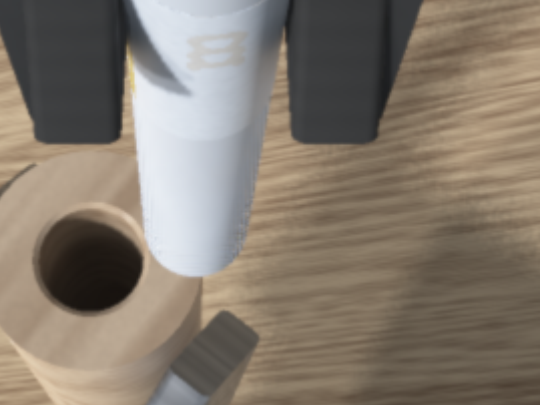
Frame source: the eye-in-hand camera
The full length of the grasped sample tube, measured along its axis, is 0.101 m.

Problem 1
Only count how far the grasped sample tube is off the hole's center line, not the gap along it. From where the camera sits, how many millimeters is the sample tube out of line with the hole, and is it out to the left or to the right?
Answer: 10.5 mm, to the right

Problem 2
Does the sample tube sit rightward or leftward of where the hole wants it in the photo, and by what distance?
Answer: Rightward, 10.5 mm

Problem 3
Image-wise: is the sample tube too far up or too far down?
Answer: Too far up

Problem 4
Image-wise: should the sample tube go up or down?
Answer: Down
